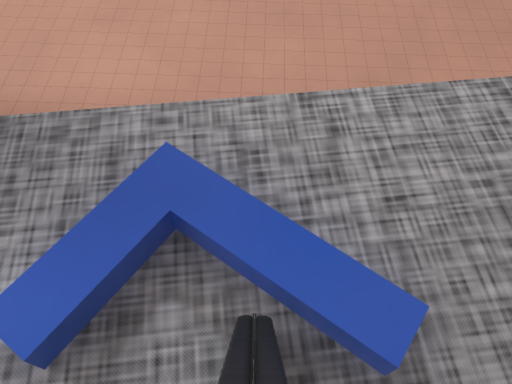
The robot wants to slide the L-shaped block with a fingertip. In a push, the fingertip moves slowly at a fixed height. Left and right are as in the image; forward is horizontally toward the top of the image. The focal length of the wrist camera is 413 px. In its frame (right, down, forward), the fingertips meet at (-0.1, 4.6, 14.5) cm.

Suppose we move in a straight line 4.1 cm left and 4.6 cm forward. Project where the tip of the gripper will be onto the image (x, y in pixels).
(153, 210)

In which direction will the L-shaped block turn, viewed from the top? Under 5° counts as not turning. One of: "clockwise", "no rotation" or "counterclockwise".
no rotation

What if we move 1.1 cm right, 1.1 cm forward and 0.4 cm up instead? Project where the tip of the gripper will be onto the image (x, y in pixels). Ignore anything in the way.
(284, 289)

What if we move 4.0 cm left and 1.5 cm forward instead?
(146, 282)

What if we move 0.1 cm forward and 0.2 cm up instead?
(254, 319)
